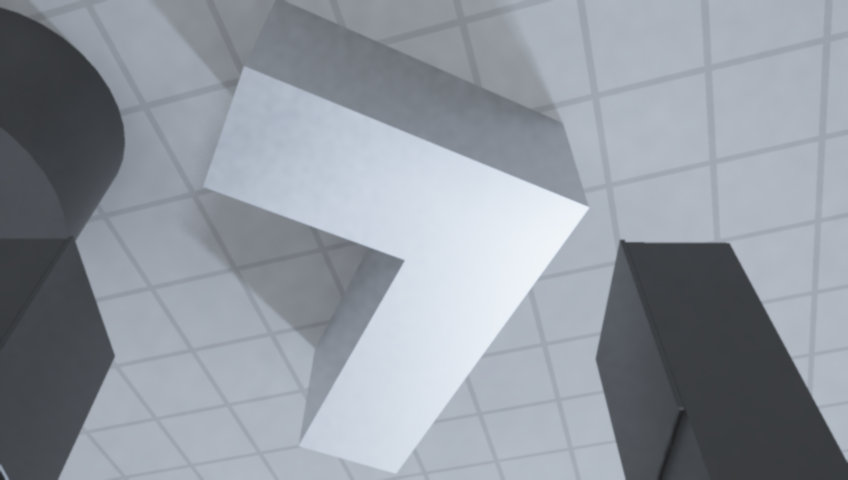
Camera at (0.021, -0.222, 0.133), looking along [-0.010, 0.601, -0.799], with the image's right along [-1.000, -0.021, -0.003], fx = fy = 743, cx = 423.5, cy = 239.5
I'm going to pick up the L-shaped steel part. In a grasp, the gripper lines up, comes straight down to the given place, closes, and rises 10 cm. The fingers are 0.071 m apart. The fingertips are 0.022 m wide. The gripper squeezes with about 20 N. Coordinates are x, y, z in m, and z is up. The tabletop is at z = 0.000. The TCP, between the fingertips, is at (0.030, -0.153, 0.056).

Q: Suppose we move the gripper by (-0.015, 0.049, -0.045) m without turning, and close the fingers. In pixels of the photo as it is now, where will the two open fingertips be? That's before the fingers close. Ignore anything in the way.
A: (287, 331) and (599, 333)

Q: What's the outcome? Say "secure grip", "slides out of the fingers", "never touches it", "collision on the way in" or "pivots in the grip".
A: secure grip
